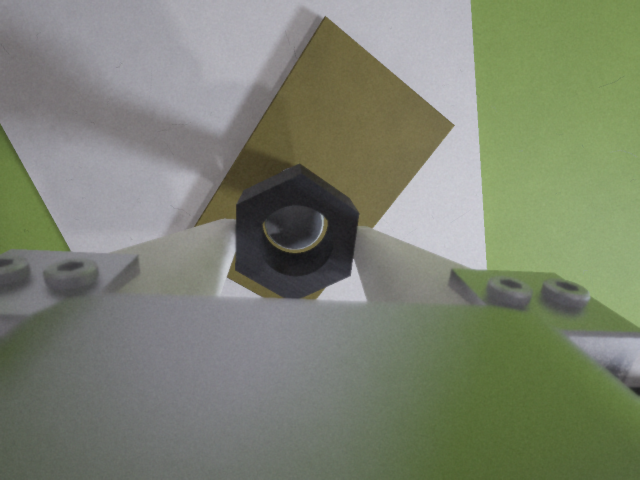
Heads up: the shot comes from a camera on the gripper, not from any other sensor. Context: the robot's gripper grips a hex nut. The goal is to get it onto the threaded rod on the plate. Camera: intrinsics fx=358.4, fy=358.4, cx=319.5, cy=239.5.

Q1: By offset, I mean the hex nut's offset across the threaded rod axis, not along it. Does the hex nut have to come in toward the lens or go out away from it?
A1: out

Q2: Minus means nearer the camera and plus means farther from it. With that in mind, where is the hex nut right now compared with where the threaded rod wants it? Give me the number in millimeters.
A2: -2.0 mm

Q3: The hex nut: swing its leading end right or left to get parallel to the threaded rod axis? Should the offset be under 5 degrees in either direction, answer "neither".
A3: neither

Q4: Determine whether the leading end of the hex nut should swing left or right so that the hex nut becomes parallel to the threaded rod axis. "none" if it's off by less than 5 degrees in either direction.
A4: none
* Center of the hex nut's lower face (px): (295,222)
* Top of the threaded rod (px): (294,223)
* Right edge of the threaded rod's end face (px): (321,223)
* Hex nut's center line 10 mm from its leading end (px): (295,233)
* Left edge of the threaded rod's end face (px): (266,223)
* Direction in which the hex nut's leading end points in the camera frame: [-0.08, -0.35, 0.93]
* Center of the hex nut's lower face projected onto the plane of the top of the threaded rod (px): (295,217)
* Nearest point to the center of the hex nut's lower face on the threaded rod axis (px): (294,228)
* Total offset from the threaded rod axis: 2.1 mm
